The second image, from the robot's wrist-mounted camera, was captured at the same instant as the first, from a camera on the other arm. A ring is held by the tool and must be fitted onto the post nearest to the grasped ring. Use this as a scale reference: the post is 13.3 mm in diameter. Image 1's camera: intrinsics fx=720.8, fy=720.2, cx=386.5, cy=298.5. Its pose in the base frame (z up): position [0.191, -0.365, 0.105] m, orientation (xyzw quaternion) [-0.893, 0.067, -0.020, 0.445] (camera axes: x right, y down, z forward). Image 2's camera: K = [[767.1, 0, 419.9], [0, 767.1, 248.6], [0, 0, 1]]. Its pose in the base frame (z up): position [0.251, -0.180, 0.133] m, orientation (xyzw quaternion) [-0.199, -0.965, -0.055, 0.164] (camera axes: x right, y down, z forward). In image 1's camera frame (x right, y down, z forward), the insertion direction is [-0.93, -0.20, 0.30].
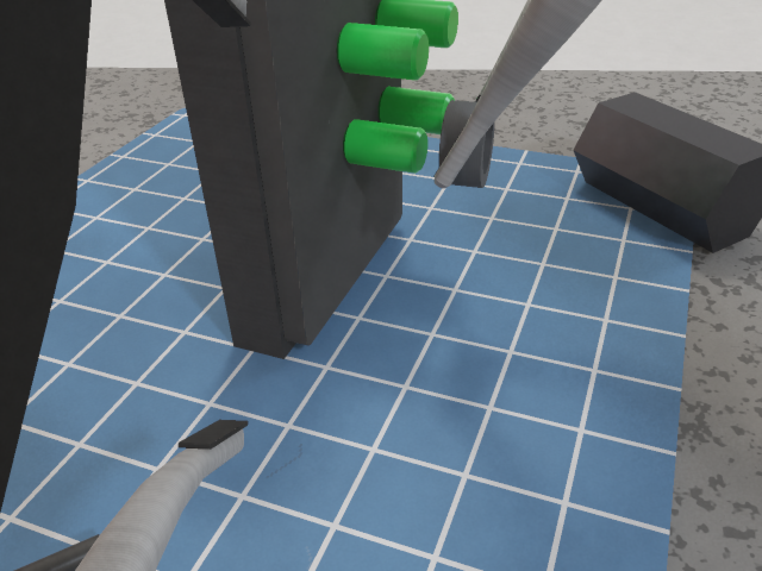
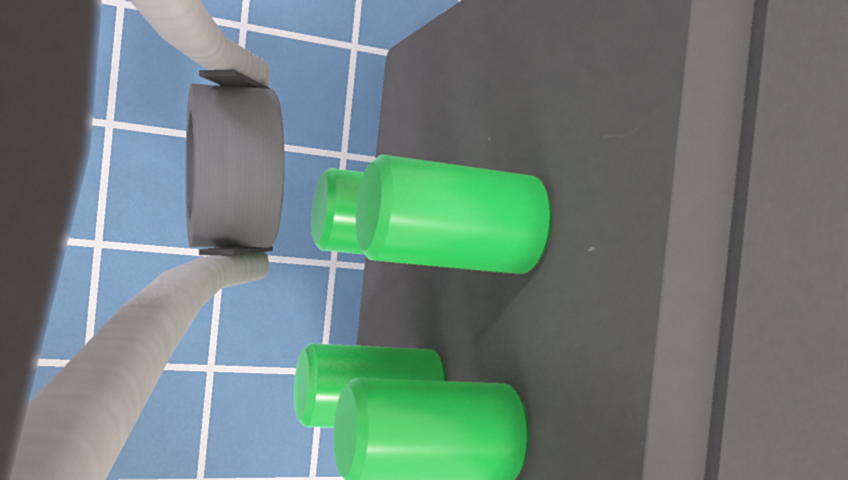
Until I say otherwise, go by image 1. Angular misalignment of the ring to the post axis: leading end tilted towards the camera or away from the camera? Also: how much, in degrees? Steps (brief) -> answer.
If it were straight, the ring would be seen about 75° from end-on
It's seen about 80° from end-on
Its tail end leans 80 - 75 = 5° away from the camera, so its leading end points towards the camera
So: Towards, 5 degrees
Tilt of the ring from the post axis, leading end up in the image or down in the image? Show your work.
Leading end at [447, 142]
10 mm back along its center line: [482, 145]
If it were straight, that would be at [481, 147]
The difference has a component of 1.8 px up in the image
At about 3.68 px/mm, that's 1.8 / 3.68 = 0.5 mm
Its tail end leans asin(0.5 / 10) = 3° that way, so its leading end points down in the image
So: Down
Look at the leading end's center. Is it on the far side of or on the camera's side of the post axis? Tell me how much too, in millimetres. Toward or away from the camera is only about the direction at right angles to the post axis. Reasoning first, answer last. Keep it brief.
Image 1: leading end at [447, 142], post at [422, 151]
Image 2: leading end at [270, 168], post at [319, 208]
Let g be the gap along the axis, d the offset away from image 1's camera, and s the offset downward in image 1
s ≈ -3.5 mm
In image 1 it looks 6.7 mm out along the axis: 0.96 g + 0.29 d = 6.7
In image 2 it looks -5.0 mm across the axis (down is positive): 0.91 d - 0.41 s = -5.0
Solving: g = 9.1 mm, d = -7.1 mm
So: Camera's side, 7.1 mm
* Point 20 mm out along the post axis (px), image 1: [487, 161]
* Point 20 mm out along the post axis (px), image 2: [189, 193]
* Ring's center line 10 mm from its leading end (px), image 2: [200, 166]
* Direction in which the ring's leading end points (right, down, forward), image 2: [0.94, 0.00, 0.35]
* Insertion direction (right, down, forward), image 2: [0.94, 0.09, 0.34]
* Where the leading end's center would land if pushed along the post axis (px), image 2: [331, 176]
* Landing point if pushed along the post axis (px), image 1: [416, 138]
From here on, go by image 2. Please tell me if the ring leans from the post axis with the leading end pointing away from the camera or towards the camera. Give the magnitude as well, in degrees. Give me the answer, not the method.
Away, 1 degree
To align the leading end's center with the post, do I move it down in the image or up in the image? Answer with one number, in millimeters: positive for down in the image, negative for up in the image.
5.1
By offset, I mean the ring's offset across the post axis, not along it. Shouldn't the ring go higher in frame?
No
